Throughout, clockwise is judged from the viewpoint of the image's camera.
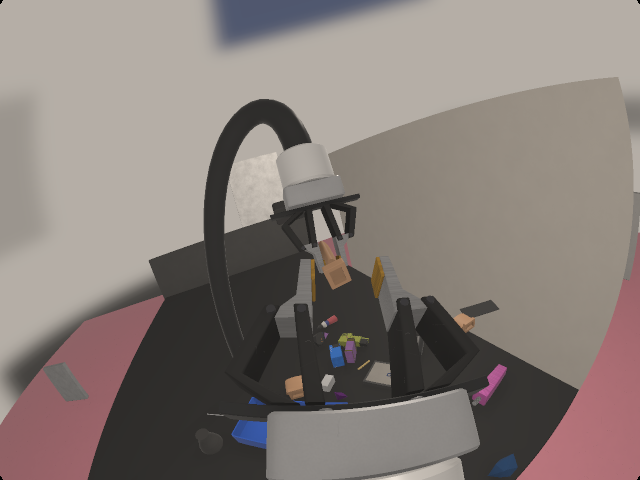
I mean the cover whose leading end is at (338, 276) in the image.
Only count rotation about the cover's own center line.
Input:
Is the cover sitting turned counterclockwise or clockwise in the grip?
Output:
counterclockwise
